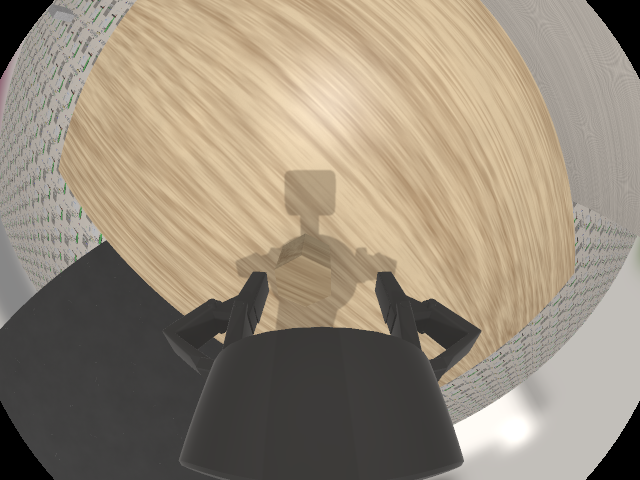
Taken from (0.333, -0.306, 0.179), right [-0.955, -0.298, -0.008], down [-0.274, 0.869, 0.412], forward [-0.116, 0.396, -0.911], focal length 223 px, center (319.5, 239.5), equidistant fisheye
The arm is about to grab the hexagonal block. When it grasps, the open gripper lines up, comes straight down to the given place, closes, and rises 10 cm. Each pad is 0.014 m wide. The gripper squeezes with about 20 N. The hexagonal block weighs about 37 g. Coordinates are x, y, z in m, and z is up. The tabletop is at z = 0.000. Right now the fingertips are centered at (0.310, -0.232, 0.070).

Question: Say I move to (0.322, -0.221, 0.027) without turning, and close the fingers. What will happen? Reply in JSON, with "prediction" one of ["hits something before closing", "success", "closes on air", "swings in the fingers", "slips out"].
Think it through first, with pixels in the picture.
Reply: Open fingertips: (261, 257) and (344, 257)
Their height above the table: 0.027 m
Way in: clear.
The fingers overlap it by 0.014 m from their tips.
Width at the pads: 0.041 m
Once gripped, the pads press on it head-on.
Weight: about 37 g
Center of mass: (305, 269), 0.015 m horizontally from the middle of where it's gripped
The pads can hold that.
Answer: {"prediction": "success"}

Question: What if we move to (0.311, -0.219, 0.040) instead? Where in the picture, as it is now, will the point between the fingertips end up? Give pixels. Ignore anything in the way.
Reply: (315, 272)

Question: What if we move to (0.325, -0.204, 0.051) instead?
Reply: (289, 291)
